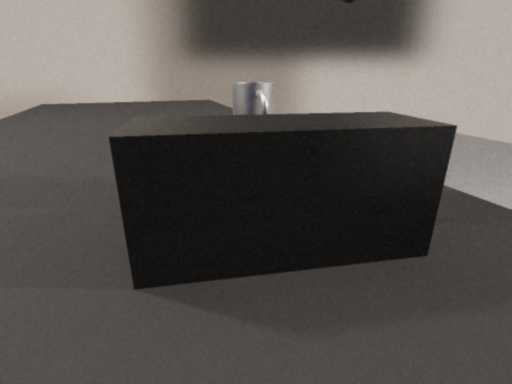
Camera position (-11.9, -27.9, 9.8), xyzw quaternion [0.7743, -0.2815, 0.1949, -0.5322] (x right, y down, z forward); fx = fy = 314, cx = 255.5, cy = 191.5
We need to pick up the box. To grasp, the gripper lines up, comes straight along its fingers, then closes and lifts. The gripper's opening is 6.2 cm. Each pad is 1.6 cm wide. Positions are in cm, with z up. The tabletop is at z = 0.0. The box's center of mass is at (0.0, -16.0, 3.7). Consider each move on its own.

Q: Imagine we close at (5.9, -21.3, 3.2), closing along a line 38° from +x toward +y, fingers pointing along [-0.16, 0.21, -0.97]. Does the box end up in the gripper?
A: No.

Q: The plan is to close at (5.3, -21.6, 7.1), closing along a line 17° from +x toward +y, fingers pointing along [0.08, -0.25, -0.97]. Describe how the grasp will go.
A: It slips out as the fingers close.
